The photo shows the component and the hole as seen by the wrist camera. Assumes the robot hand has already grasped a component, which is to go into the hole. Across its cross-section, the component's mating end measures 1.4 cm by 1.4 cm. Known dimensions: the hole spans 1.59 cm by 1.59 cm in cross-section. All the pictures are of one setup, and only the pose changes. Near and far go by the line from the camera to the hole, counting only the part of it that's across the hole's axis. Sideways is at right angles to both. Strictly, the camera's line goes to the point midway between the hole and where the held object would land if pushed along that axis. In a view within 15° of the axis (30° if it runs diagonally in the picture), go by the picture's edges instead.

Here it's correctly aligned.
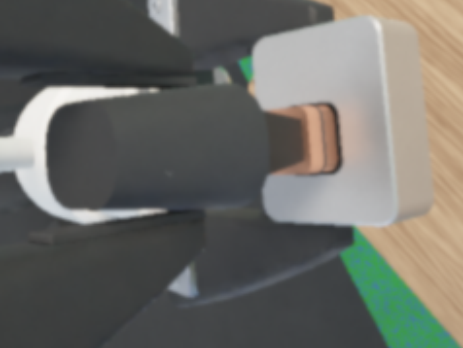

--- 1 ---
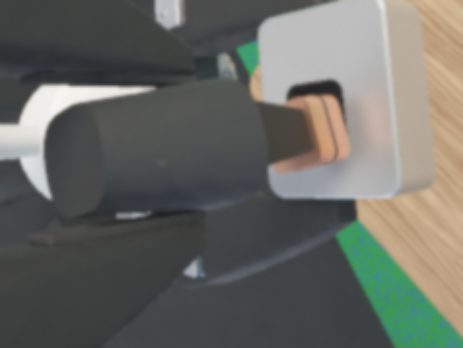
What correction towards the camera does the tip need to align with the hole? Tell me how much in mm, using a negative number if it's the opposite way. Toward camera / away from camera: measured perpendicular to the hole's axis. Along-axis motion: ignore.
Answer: -4
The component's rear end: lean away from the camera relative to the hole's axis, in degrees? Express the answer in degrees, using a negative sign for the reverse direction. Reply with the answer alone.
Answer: 5
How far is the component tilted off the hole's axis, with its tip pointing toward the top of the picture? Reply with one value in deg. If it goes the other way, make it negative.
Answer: 2
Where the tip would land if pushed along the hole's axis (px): (330, 132)

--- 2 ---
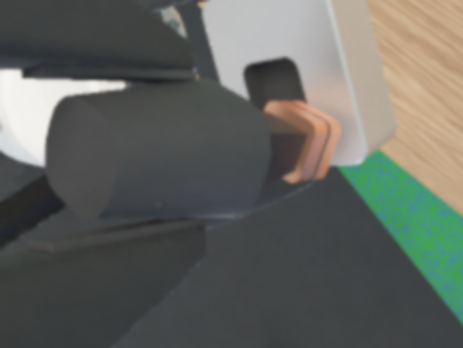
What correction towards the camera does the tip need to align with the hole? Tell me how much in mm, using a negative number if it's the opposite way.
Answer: -4
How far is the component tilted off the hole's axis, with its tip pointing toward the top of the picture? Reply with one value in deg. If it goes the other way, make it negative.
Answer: -17
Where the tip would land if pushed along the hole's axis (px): (316, 135)

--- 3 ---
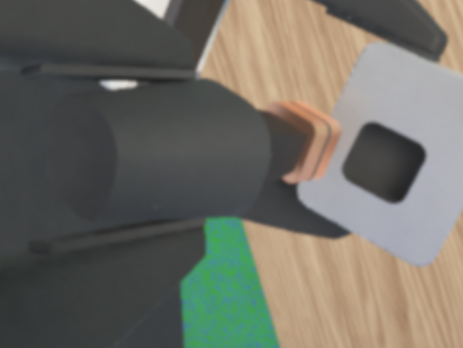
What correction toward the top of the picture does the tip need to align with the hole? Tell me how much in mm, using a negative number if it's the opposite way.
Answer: -6
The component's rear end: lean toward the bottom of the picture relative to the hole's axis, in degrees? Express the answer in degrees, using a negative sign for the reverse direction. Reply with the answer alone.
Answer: -3
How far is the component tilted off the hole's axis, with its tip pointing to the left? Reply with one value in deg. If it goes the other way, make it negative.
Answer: -21
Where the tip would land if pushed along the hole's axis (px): (323, 133)

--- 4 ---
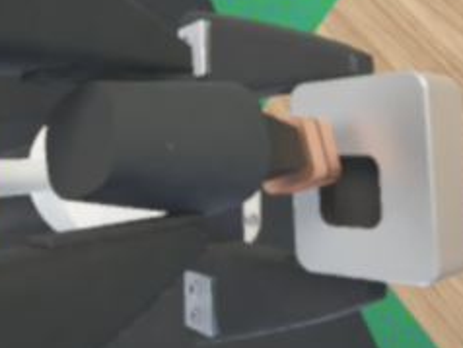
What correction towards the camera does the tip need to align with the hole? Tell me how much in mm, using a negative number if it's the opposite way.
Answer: 5
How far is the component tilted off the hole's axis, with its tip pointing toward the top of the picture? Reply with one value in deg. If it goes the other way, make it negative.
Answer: -3
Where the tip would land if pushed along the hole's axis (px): (325, 156)

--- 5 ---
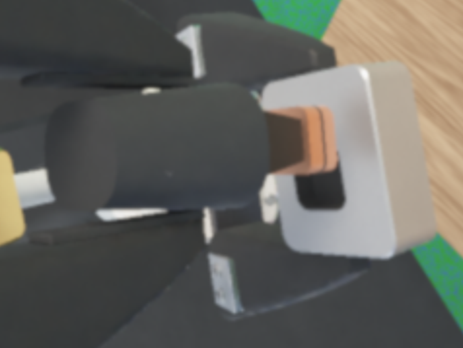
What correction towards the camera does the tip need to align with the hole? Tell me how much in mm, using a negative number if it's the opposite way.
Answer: -10
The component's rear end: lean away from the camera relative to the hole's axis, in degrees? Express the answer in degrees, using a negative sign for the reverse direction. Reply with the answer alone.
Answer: -8
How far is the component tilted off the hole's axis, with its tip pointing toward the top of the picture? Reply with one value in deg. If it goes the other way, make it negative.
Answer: -3
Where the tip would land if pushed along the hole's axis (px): (339, 134)
